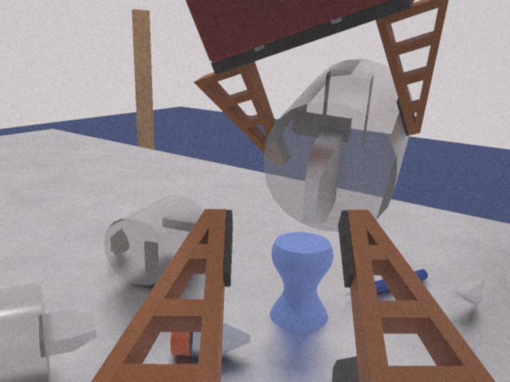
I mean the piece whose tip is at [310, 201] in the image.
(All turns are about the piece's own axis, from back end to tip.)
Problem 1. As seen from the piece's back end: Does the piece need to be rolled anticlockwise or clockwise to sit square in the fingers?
clockwise
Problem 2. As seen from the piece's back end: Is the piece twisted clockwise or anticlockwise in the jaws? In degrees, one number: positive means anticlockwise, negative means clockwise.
23.7
